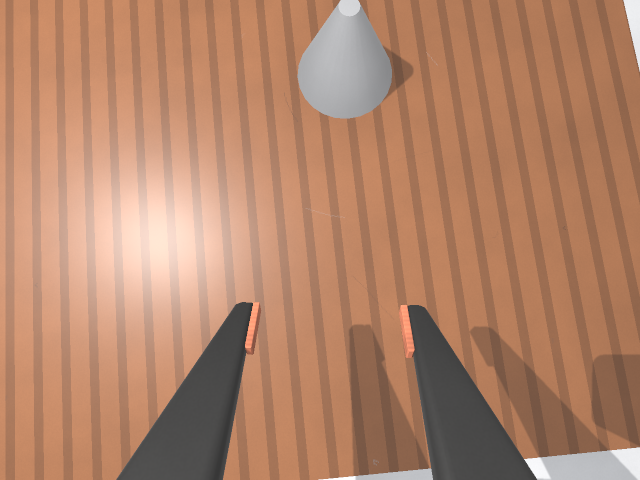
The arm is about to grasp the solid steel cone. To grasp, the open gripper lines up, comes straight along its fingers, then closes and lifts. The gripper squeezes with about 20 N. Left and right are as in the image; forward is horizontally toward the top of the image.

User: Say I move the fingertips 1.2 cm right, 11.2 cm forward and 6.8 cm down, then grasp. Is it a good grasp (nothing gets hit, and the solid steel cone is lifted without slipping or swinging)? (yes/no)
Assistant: no

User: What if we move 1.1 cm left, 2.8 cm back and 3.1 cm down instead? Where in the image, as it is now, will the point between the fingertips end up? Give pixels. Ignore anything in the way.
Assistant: (304, 368)

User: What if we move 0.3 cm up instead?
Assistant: (329, 307)

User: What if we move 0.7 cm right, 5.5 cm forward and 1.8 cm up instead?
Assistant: (350, 143)

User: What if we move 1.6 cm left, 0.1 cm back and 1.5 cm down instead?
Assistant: (291, 308)

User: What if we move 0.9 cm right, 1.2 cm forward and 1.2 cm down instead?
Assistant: (353, 276)

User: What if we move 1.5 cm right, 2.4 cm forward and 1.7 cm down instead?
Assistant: (365, 247)

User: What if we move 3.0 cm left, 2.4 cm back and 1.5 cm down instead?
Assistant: (255, 367)
